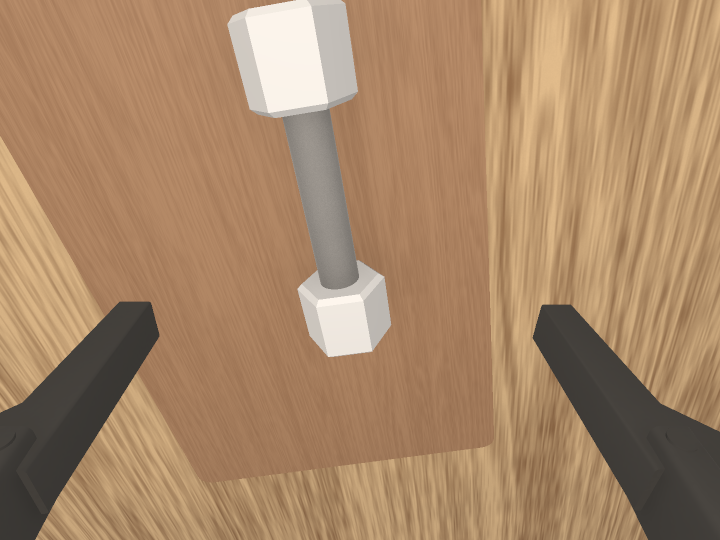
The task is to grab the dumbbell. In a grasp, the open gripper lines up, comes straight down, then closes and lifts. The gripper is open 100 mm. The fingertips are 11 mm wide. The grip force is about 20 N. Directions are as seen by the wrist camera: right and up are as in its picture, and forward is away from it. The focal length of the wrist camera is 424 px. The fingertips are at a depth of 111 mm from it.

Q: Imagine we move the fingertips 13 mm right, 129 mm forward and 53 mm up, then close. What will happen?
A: It's held firmly, and lifts cleanly.

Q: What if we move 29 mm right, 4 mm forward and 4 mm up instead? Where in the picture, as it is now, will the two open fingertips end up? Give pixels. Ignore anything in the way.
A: (269, 304) and (635, 306)

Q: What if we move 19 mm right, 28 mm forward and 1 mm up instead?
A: (254, 305) and (557, 307)

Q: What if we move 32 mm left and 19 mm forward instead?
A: (80, 312) and (408, 314)

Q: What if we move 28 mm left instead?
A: (49, 319) and (433, 322)
